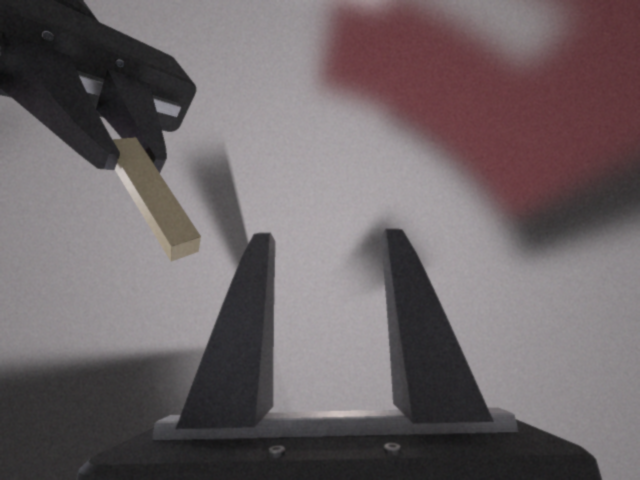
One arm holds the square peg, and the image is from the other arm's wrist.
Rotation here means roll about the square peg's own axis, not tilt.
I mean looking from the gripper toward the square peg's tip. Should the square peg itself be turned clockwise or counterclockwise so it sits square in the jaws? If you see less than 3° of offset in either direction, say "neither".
Counterclockwise

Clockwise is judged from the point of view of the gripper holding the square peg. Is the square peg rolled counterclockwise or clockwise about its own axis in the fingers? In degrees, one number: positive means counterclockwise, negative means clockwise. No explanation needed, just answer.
-20

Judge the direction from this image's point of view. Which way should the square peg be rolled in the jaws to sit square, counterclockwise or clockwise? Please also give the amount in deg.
Clockwise, 20°

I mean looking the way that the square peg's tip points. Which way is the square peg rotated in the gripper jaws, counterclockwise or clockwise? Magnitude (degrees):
Clockwise, 20°
